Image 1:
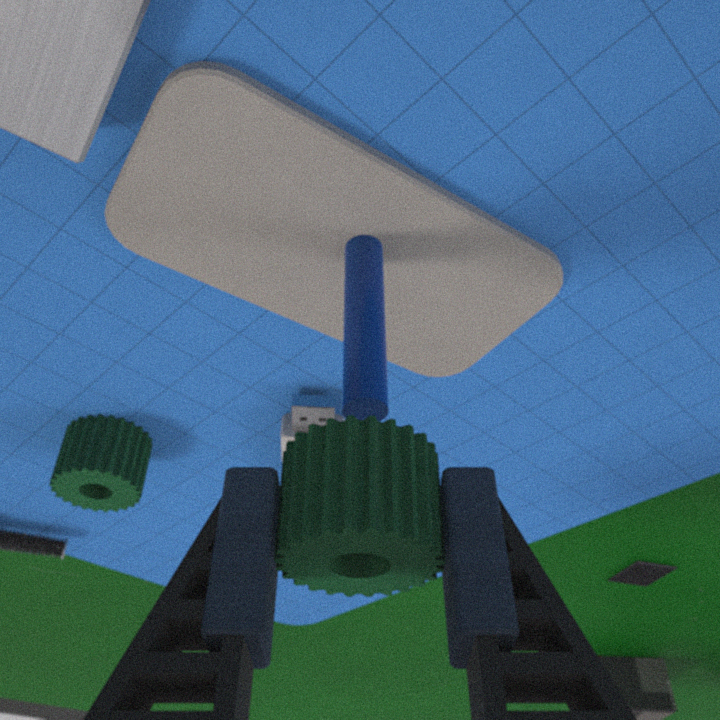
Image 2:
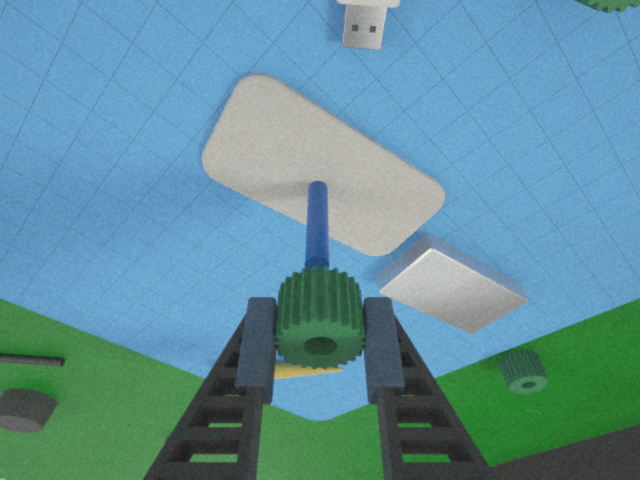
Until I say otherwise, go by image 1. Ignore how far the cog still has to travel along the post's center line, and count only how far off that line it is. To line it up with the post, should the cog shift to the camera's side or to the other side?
the other side
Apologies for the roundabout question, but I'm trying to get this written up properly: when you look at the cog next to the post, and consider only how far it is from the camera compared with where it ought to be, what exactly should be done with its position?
Move it farther from the camera
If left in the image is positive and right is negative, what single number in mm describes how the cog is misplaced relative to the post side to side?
+1 mm
